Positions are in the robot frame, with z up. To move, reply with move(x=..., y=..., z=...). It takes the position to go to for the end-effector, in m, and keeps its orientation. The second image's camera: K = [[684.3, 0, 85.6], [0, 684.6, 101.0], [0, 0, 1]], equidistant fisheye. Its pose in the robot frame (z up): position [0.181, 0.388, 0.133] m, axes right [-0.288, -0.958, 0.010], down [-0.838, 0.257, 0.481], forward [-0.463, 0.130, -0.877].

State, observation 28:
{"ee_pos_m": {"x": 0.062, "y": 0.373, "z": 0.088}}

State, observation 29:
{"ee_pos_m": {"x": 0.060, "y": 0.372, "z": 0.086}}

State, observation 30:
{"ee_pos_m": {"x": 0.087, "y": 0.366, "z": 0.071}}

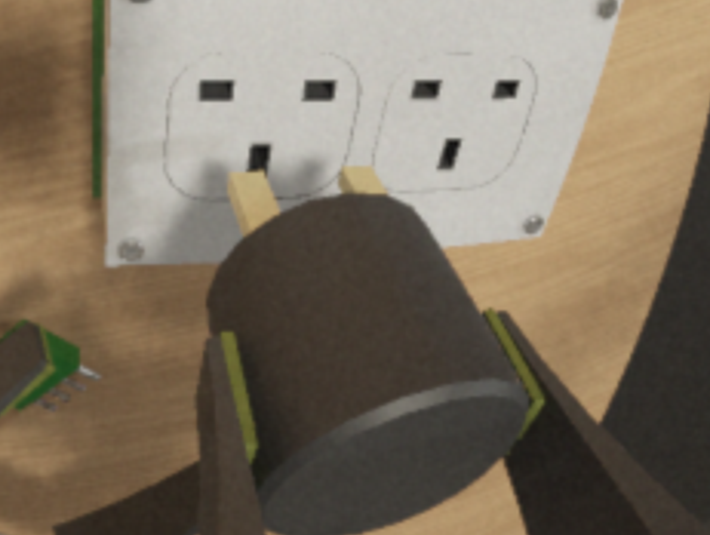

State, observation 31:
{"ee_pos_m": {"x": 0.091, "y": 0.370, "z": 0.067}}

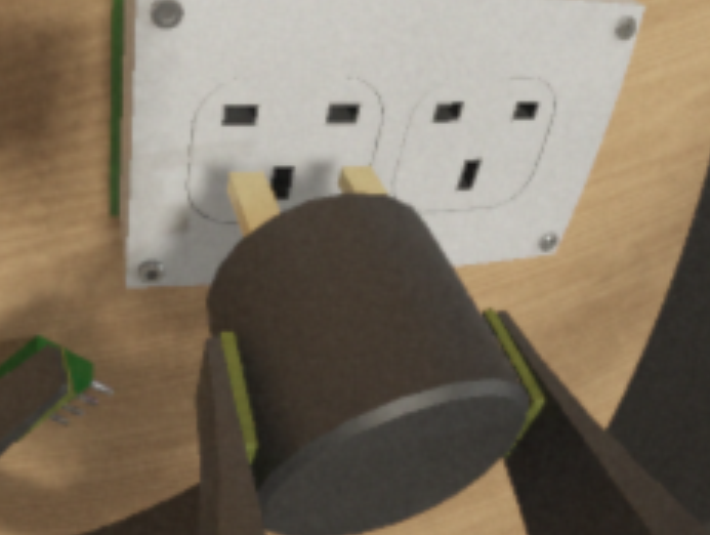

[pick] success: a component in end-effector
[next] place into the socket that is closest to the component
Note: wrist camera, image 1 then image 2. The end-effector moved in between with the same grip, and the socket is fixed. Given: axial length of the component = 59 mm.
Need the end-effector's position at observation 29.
{"x": 0.060, "y": 0.372, "z": 0.086}
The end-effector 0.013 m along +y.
move(x=0.091, y=0.383, z=0.067)
